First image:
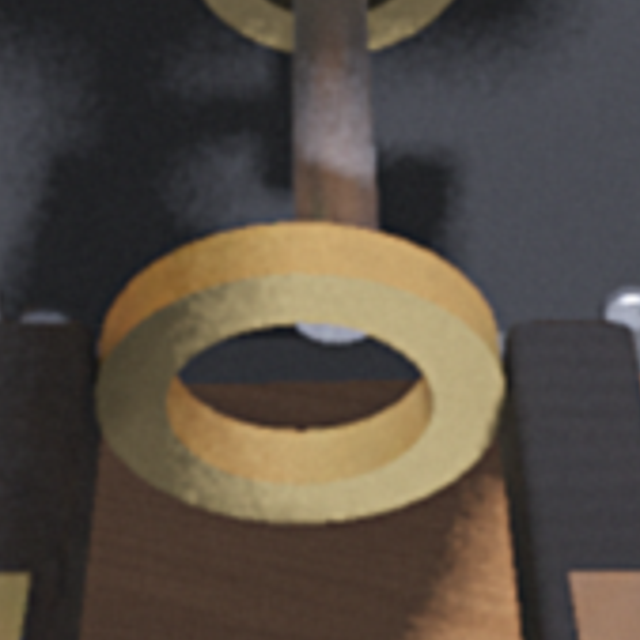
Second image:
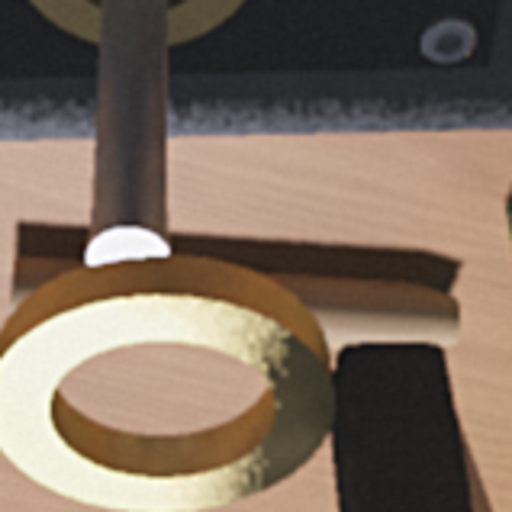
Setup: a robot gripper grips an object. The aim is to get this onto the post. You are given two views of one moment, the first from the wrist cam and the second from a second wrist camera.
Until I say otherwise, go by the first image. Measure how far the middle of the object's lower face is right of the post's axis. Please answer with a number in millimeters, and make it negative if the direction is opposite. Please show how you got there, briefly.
Leading end at (300,355), post at (337,313)
Gap along the axis ≈ 7.3 mm
Pushed straight on, it lands at (300,271)
Its miss has a component of 36.9 px left
Scale that way ≈ 14.51 px/mm
Offset = 36.9 / 14.51 = 2.5 mm
So: -2.5
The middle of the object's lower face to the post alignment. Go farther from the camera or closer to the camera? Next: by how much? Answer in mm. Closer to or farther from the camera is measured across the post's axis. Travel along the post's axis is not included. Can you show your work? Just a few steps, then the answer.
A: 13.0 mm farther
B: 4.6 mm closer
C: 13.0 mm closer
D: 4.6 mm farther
The first image: leading end at (300,355), post at (337,313)
The second image: leading end at (162,368), post at (128,257)
Let g be the gap along the axis, d the offset away from the first image's camera, and s the offset to the right in the first image
s ≈ -2.5 mm
In the first image it looks 2.6 mm out along the axis: 0.77 g + 0.64 d + 0.01 s = 2.6
In the second image it looks 8.3 mm out along the axis: 0.73 g - 0.68 d + 0.03 s = 8.3
Solving: g = 7.2 mm, d = -4.6 mm
So: D
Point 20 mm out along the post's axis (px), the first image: (343,565)
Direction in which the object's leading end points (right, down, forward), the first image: [-0.01, -0.68, 0.73]
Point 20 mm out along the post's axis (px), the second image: (122,475)
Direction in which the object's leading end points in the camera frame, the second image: [-0.01, -0.68, 0.74]
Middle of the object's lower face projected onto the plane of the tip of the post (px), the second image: (162,296)
